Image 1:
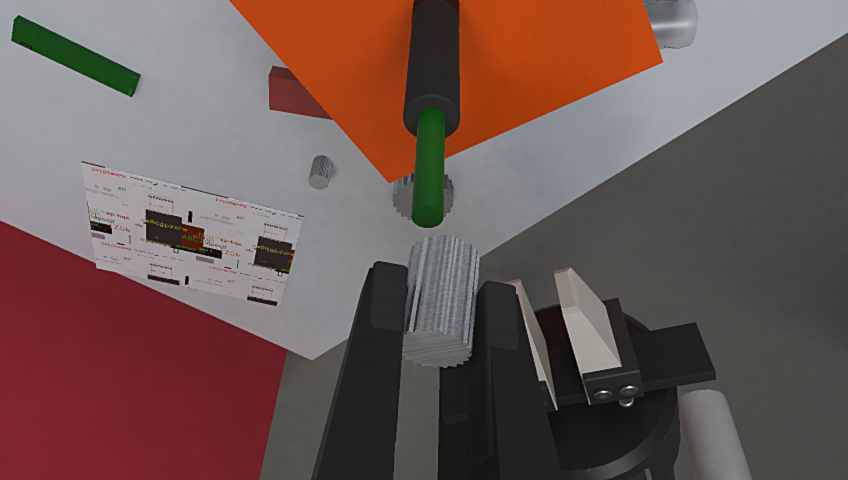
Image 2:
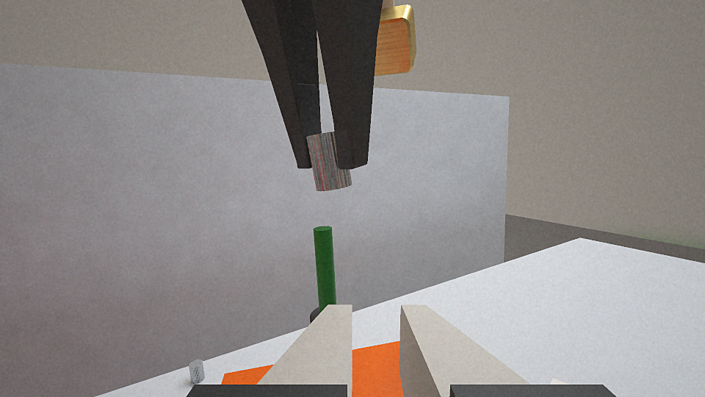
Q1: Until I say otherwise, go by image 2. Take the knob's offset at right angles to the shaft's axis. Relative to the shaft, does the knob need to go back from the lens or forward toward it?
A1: Forward toward the lens, 3 mm.
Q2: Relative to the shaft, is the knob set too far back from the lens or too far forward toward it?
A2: Too far back from the lens, 3 mm.
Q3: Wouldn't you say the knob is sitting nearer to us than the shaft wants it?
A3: No
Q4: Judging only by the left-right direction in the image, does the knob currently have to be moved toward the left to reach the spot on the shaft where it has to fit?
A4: Yes
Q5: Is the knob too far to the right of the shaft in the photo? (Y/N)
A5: Y
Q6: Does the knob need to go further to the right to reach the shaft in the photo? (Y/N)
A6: N
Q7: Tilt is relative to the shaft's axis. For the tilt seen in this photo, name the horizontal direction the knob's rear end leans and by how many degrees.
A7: Left, 7°
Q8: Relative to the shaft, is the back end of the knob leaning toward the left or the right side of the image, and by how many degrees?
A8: Toward the left side, 7 degrees
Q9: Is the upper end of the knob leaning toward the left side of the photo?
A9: Yes
